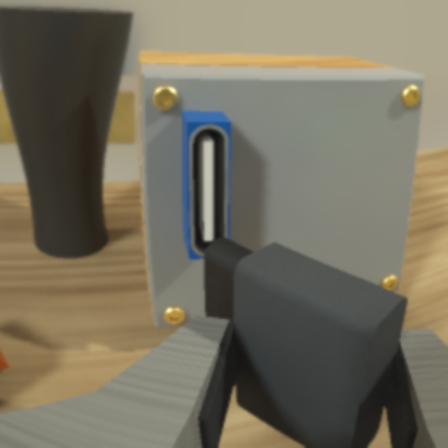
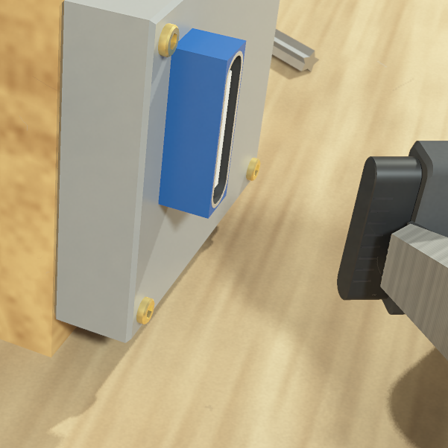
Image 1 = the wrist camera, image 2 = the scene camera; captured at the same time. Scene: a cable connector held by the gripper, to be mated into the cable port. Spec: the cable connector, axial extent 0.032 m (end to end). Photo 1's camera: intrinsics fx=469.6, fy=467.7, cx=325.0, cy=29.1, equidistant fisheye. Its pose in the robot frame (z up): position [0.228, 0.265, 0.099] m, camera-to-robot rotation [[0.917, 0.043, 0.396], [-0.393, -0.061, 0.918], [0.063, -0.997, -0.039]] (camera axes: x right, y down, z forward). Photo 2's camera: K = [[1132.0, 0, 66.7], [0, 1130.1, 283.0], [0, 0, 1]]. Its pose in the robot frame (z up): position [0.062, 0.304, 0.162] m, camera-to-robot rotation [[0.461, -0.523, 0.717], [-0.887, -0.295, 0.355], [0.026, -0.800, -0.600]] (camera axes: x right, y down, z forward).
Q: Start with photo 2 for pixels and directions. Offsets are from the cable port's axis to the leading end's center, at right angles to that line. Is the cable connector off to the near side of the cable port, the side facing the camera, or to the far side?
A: far
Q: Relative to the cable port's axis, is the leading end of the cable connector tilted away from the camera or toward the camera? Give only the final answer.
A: Toward
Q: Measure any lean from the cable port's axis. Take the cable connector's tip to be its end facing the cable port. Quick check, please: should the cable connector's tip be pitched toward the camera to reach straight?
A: No
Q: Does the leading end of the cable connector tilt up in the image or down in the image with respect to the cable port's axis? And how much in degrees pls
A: Down, 15°
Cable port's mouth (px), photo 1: (208, 194)
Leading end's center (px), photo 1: (218, 309)
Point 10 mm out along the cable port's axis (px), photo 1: (217, 213)
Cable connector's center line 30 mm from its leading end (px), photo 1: (365, 388)
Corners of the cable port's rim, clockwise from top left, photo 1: (192, 128), (225, 128), (224, 252), (194, 254)
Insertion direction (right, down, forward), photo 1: [-0.39, -0.06, 0.92]
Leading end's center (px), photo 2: (355, 230)
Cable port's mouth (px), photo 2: (226, 132)
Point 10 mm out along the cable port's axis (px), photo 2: (277, 145)
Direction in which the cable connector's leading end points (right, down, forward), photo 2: [-1.00, 0.01, -0.10]
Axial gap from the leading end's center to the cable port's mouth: 27.9 mm
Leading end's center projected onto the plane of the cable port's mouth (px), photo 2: (213, 190)
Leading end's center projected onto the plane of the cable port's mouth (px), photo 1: (193, 238)
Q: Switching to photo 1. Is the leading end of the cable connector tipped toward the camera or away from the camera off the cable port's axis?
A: Toward
